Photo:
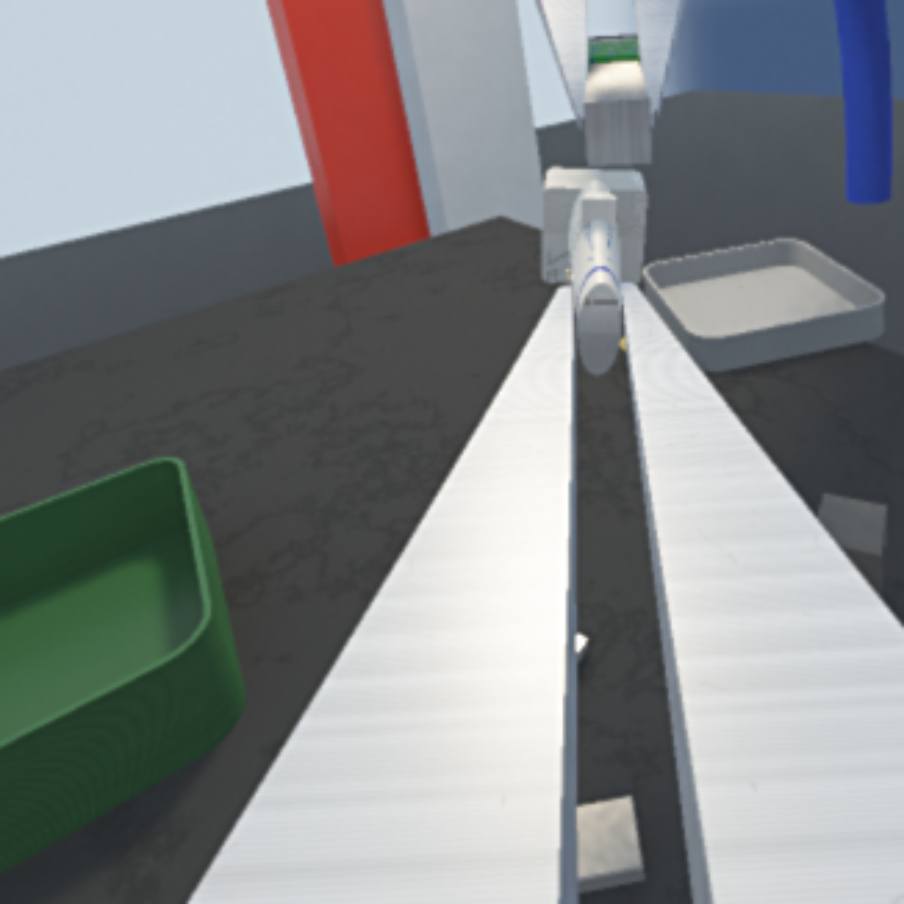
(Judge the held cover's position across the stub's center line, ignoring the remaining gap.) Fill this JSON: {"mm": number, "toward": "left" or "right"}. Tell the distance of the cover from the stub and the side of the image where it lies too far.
{"mm": 6.2, "toward": "left"}
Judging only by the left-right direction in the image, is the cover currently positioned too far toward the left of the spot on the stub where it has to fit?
Yes
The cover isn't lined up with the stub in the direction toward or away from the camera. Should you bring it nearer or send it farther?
Nearer
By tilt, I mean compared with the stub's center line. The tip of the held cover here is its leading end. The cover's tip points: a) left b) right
a
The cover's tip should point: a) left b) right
b
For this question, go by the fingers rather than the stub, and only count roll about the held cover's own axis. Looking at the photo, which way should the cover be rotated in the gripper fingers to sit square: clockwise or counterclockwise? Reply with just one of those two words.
counterclockwise
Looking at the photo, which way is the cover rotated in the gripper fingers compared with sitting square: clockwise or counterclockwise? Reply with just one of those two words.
clockwise
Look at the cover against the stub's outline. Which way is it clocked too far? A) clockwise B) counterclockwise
A
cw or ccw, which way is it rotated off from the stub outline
cw
